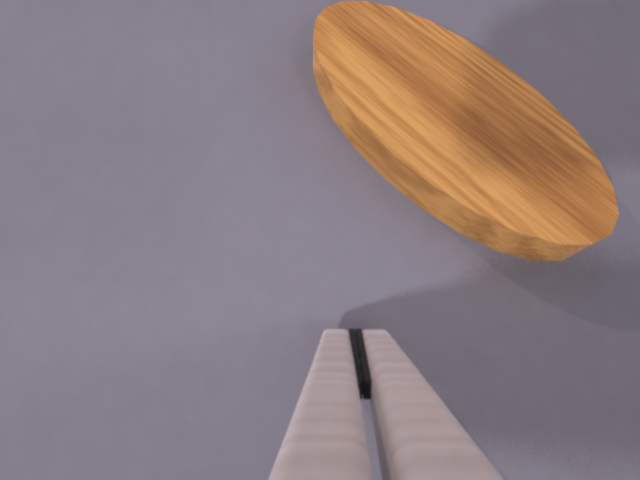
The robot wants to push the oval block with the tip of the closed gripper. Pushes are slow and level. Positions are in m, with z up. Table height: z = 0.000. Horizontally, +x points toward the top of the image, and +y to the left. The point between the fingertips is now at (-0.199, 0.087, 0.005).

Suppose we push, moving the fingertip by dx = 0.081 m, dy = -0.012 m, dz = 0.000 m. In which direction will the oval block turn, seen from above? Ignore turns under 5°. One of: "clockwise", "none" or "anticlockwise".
clockwise
